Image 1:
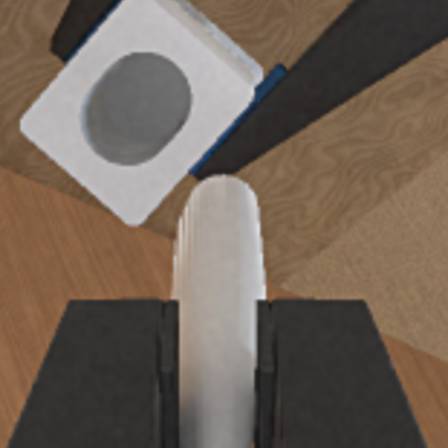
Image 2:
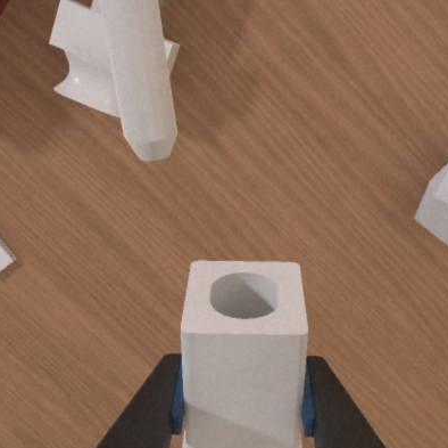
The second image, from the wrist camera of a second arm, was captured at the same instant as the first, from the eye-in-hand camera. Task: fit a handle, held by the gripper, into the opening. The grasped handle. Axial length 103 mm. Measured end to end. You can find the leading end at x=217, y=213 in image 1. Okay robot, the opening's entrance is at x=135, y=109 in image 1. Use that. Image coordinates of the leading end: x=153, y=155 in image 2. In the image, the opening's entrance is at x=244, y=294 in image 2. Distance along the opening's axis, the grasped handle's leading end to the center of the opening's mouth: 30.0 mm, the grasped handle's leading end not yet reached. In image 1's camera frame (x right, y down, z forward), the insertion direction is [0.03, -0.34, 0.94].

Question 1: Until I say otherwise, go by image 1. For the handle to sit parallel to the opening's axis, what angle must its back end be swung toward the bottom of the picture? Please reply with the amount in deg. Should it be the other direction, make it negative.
-8
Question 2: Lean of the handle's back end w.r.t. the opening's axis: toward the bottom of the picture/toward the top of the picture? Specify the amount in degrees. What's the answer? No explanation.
8° down
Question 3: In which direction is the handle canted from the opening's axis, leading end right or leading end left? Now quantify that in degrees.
2° left
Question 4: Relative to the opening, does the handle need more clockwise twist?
Yes.
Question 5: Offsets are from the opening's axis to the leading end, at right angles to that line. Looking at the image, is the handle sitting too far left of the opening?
No
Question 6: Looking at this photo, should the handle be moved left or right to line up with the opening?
It should be moved left.
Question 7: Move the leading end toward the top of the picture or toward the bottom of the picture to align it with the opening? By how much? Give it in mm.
10.9 mm up
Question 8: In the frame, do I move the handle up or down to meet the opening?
up
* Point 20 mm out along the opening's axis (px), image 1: x=122, y=122
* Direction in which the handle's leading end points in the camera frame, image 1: [0.00, -0.47, 0.88]
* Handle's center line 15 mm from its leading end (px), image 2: x=139, y=70
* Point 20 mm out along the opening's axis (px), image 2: x=246, y=205
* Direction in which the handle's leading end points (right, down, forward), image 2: [0.11, 0.90, 0.42]
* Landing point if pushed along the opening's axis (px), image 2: x=162, y=294
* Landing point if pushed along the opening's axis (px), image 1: x=223, y=180
